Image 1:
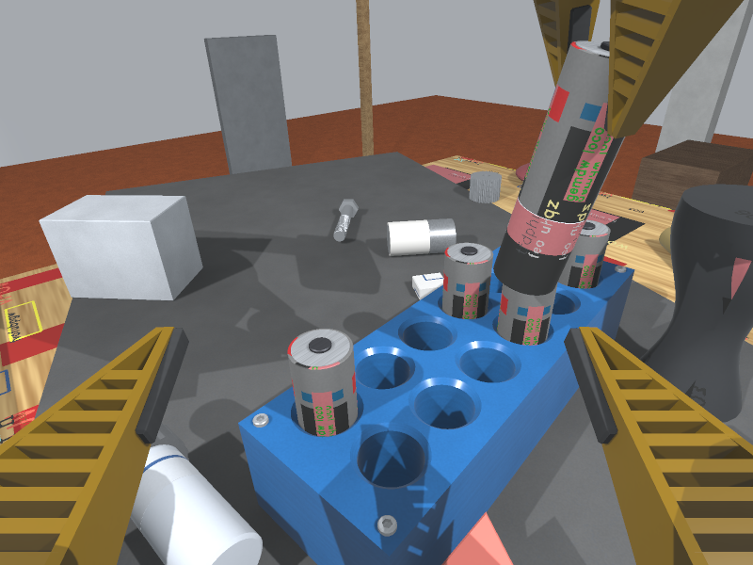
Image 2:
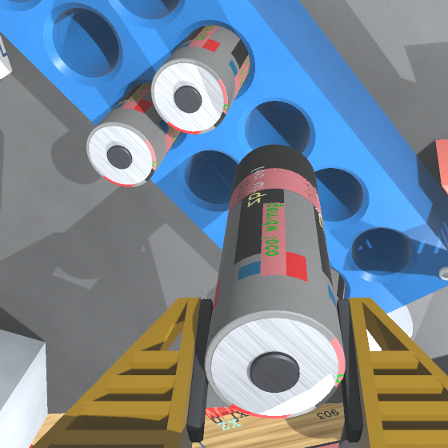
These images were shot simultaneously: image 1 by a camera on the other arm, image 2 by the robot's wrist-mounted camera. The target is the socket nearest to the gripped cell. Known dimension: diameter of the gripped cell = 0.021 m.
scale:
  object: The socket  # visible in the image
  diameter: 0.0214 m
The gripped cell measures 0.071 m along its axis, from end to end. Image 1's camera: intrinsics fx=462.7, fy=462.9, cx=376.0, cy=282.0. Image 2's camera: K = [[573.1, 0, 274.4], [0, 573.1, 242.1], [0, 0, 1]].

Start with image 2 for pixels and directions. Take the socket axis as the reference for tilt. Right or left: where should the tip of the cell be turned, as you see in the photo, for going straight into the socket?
right
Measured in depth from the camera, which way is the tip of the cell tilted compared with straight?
Away from the camera
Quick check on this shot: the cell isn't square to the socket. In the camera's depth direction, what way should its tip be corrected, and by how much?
Toward the camera, 10°
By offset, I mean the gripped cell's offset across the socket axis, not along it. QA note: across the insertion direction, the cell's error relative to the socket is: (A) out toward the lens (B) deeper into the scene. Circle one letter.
A
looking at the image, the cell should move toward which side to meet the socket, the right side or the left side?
the left side
